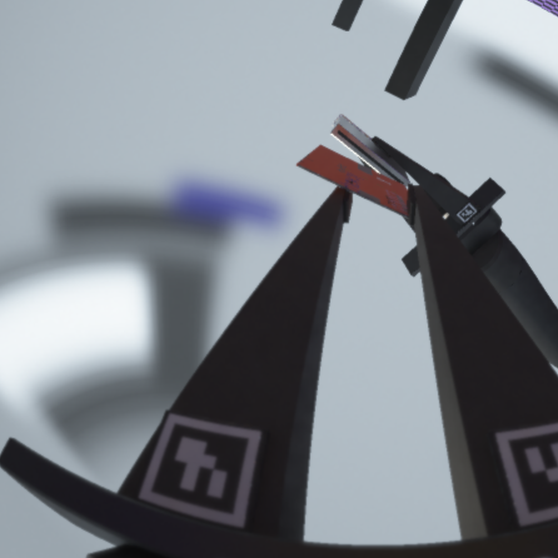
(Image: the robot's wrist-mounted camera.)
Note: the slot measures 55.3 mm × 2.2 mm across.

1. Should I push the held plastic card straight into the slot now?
Not yet. Swing the held plastic card's rear end 7.3° toward the bottom of the picture, pivoting on its tip. Twist it 13.3° clockwise, as seen from its rear end. Shift the held plastic card 0.0057 m to the right and 0.0025 m toward the bottom of the picture. Then push it straight in.
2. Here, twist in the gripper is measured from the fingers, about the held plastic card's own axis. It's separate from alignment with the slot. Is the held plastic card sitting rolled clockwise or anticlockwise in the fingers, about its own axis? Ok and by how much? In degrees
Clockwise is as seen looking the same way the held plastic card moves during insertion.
24.3° clockwise
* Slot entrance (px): [371, 158]
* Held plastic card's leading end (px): [362, 165]
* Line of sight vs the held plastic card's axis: 7.6°
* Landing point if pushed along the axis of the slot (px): [362, 155]
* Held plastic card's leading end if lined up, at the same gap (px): [372, 169]
